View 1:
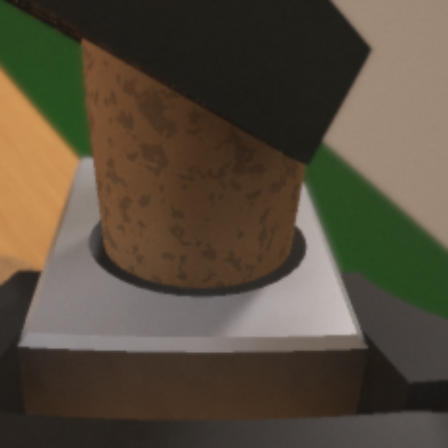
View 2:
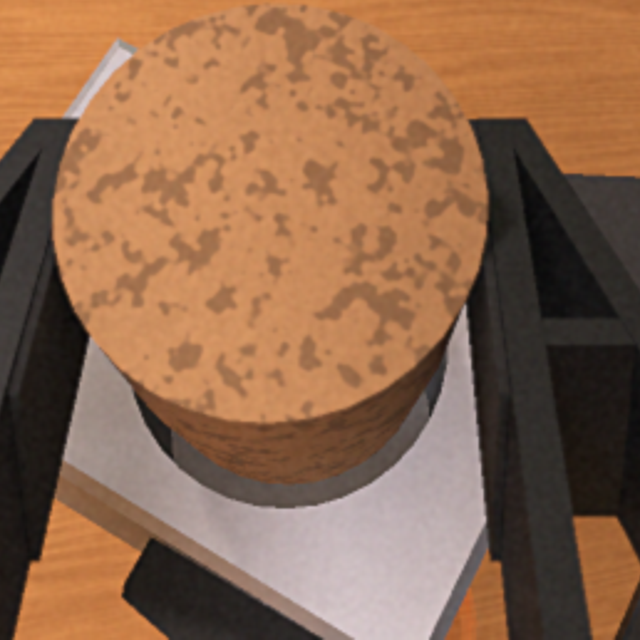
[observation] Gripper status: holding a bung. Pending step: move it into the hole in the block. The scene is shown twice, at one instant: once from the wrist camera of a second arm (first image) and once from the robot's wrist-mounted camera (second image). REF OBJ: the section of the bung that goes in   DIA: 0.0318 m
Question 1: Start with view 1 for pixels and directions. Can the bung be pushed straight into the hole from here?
Yes. It's lined up and straight, so guide it straight in.
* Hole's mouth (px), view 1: [197, 239]
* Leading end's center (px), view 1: [197, 239]
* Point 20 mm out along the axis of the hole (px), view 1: [200, 112]
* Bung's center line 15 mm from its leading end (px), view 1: [199, 145]
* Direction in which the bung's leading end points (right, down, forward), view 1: [-0.01, 0.96, 0.29]
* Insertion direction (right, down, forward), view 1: [-0.01, 0.96, 0.29]
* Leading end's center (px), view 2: [290, 340]
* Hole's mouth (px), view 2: [288, 338]
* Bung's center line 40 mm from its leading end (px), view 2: [272, 213]
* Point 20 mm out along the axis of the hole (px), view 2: [279, 282]
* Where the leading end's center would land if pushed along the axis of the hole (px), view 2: [291, 340]
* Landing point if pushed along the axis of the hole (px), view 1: [197, 240]
